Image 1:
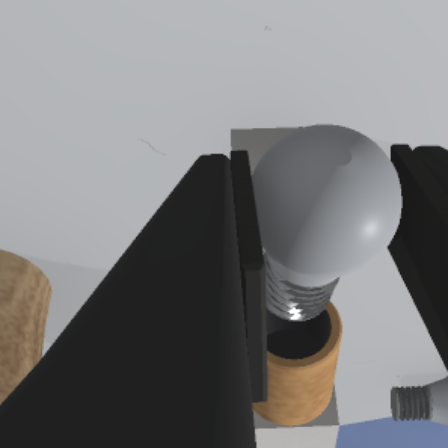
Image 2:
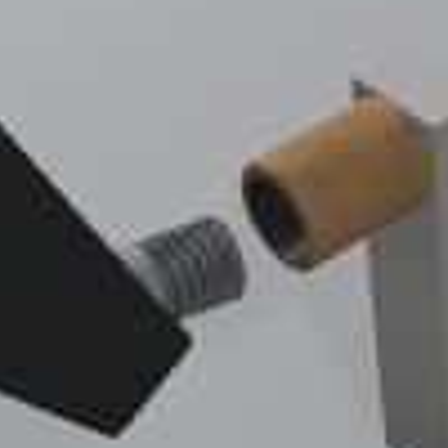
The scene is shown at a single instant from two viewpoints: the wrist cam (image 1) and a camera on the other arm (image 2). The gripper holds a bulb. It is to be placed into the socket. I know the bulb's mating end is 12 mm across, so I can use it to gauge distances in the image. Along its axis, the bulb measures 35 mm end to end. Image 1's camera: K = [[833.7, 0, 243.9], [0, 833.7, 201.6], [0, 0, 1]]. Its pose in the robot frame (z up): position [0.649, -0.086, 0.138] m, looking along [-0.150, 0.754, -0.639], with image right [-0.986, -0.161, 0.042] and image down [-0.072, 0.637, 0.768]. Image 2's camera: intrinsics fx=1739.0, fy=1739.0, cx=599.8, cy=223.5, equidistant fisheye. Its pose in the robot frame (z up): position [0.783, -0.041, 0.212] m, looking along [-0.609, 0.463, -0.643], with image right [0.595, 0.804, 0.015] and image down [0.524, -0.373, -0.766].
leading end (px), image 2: [225, 257]
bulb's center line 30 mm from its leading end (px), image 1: [331, 179]
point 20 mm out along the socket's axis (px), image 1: [298, 253]
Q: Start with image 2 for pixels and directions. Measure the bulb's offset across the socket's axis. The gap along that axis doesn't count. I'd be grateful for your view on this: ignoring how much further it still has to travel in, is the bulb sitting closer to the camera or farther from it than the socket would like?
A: farther
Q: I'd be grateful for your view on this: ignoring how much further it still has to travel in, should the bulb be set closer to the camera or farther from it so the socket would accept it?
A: closer
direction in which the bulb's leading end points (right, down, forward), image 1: [-0.11, 0.55, 0.83]
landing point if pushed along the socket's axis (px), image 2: [277, 226]
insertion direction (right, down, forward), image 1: [0.00, 0.64, 0.77]
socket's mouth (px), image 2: [276, 218]
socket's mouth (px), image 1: [292, 324]
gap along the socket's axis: 8.8 mm
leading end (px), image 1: [293, 288]
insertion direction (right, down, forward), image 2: [0.69, -0.45, 0.56]
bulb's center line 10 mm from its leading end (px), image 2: [157, 282]
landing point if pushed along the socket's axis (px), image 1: [291, 318]
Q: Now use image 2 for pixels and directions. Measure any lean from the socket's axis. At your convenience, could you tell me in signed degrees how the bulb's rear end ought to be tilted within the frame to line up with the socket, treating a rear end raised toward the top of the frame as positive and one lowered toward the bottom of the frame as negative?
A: -9°
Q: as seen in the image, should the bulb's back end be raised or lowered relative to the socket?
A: it should be lowered.
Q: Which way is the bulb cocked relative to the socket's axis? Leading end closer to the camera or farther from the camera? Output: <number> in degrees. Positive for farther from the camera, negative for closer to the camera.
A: 0
